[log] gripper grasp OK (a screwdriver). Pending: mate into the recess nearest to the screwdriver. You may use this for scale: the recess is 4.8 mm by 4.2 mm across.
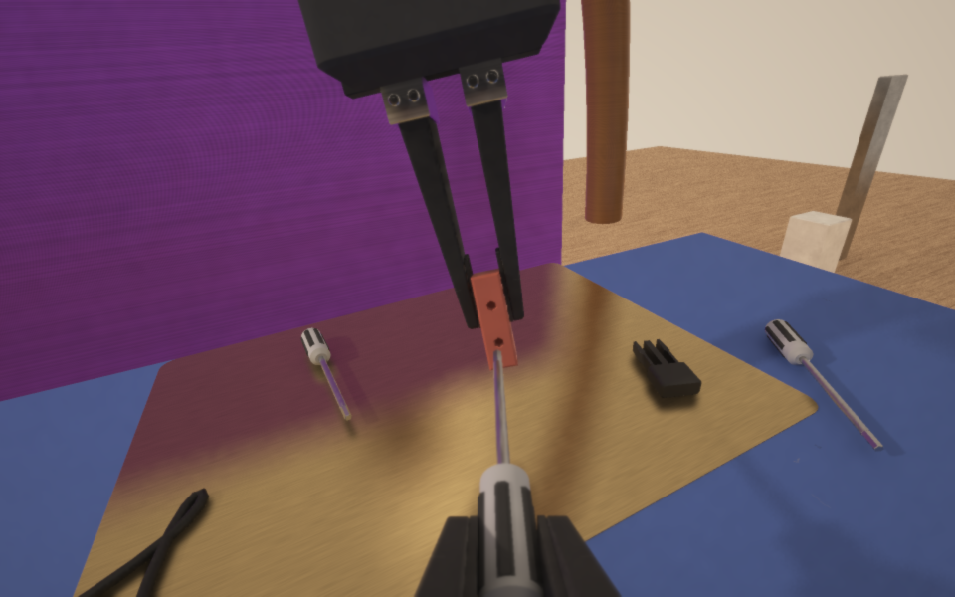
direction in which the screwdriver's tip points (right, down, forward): [0.00, -0.37, 0.93]

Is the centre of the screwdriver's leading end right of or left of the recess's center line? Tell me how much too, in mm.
left, 0.7 mm
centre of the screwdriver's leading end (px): (497, 353)

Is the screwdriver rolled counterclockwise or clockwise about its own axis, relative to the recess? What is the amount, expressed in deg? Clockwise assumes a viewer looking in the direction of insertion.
Unclear from this view: somewhere between 28° clockwise and 0°. I'd look again from closer, or from another side.
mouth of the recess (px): (499, 342)

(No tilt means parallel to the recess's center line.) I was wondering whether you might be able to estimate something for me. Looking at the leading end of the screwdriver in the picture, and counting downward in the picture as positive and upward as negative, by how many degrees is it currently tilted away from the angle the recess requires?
-13°

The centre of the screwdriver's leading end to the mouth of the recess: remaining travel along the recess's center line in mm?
Hard to tell when looking along the axis: about 0 to 15 mm. A look from the side would help.
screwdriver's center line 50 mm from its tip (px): (501, 424)

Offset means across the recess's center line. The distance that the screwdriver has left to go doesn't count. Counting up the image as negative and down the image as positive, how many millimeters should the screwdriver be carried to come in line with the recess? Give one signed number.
-2.1 mm

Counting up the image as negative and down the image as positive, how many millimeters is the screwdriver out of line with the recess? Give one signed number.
+2.1 mm
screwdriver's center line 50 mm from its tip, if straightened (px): (495, 394)
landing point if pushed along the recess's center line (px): (497, 347)
